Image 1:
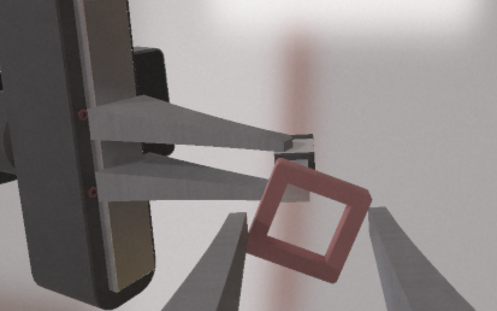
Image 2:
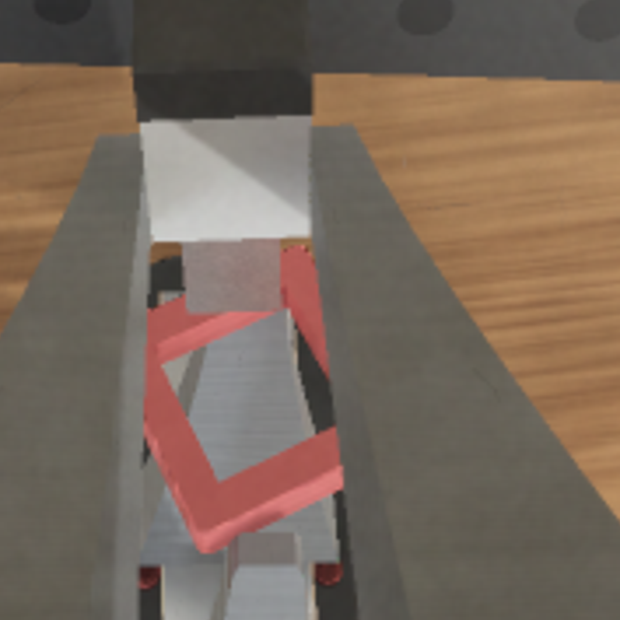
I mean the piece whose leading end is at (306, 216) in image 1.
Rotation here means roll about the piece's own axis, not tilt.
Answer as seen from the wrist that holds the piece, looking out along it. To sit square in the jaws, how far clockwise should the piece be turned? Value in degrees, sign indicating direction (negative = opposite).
-24
